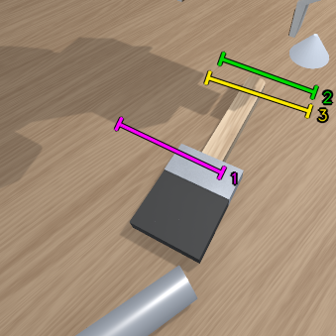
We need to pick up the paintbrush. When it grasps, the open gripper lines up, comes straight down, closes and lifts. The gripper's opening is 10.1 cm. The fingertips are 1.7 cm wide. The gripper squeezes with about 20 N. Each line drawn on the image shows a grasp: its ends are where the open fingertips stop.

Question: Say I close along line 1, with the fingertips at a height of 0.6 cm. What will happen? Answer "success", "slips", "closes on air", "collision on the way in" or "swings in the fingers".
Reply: collision on the way in
